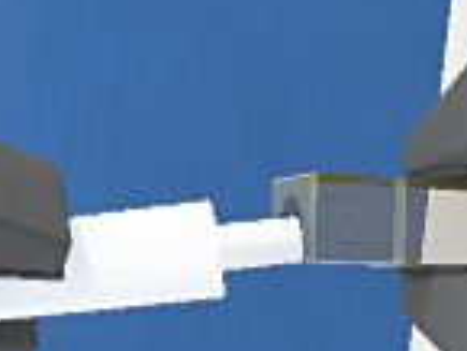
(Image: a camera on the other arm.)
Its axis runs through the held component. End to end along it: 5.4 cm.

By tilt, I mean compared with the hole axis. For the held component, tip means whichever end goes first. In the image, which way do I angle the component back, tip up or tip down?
Tip down
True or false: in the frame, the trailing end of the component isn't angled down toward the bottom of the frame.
False
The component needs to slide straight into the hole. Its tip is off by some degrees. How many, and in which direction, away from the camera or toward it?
16 degrees, toward the camera.
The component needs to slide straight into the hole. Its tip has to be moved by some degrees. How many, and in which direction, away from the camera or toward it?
16 degrees, away from the camera.
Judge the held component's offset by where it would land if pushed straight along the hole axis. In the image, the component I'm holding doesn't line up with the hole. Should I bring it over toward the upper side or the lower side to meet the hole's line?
upper
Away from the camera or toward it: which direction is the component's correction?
Away from the camera.
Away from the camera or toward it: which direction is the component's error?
Toward the camera.
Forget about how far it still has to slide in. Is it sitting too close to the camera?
Yes
